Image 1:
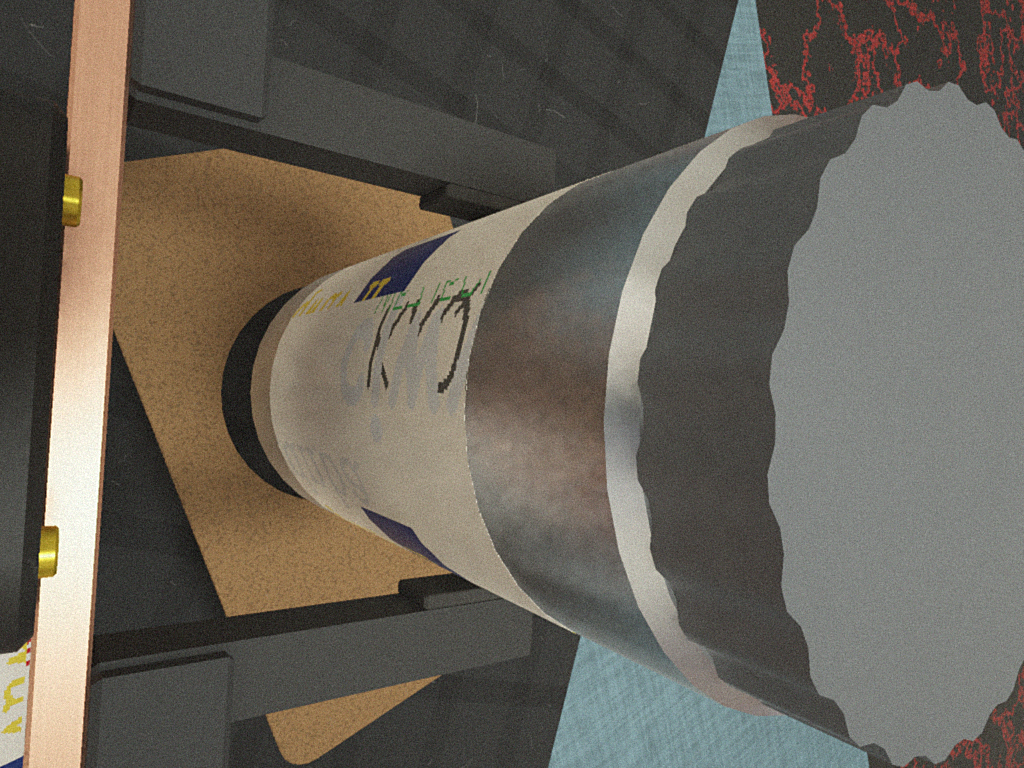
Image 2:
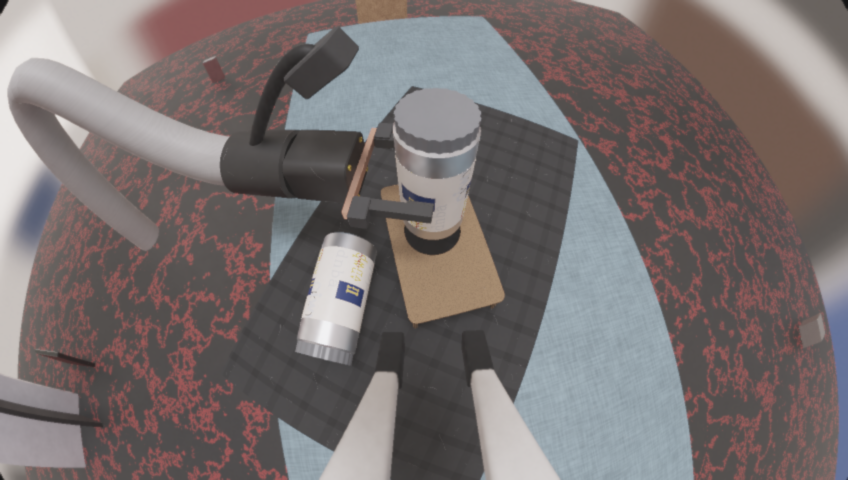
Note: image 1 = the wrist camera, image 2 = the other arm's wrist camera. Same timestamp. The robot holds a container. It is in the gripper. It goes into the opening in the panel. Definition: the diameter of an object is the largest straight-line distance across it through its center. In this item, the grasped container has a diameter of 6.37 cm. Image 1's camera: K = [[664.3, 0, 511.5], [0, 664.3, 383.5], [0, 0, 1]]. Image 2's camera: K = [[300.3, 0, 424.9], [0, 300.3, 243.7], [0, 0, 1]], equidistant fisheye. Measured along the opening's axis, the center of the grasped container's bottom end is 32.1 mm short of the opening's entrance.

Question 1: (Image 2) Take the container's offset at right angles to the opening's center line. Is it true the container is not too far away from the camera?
No

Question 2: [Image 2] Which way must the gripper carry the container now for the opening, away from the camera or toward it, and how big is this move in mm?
Toward the camera, 1.0 mm.

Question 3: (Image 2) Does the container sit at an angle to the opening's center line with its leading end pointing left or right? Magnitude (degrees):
0.0 deg

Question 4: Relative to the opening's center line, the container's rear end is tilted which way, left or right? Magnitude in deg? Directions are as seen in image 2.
0.0 deg

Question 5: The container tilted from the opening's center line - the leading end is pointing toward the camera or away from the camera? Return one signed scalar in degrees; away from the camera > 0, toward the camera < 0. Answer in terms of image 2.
0.0
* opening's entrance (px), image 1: (337, 392)
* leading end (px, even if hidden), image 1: (378, 391)
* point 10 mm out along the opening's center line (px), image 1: (349, 393)
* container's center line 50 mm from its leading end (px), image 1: (481, 397)
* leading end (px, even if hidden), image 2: (432, 213)
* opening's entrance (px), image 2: (432, 229)
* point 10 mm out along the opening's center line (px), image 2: (432, 224)
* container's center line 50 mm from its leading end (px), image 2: (434, 184)
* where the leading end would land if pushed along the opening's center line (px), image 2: (431, 228)
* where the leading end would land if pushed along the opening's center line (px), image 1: (334, 389)
